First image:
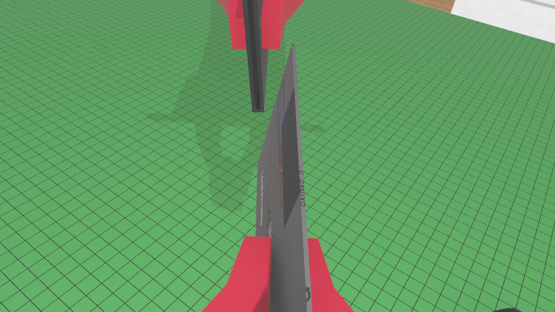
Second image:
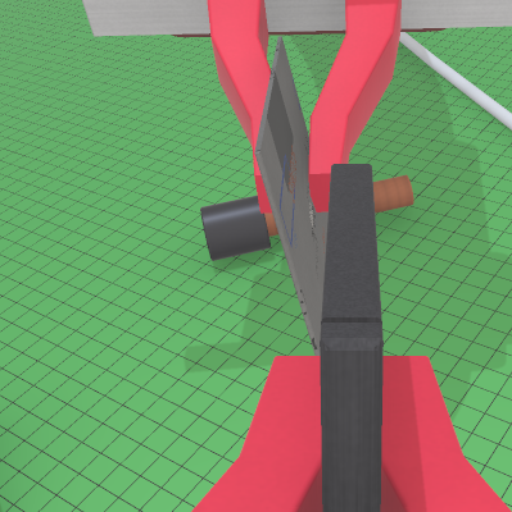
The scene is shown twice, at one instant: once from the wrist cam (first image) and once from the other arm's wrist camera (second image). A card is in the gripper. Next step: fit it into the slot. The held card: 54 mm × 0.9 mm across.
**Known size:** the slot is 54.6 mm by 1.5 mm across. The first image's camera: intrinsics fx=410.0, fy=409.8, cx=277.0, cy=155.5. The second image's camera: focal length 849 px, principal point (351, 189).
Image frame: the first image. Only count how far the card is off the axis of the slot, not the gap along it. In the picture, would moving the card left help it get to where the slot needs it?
Yes

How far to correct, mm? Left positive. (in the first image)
8.3 mm

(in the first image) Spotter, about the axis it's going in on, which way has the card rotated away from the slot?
Clockwise

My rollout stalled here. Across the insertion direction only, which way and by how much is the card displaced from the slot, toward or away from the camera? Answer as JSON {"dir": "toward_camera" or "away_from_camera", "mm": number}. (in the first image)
{"dir": "away_from_camera", "mm": 3.9}

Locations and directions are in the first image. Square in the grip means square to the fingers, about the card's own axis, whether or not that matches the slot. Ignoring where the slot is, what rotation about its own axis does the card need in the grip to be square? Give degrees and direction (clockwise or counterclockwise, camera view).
12° counterclockwise

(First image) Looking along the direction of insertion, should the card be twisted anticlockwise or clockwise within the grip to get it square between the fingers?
anticlockwise

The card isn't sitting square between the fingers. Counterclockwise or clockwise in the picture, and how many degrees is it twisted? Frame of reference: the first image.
Clockwise, 12°

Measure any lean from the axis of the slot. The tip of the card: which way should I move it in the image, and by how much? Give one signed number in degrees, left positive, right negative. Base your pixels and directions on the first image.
-2°
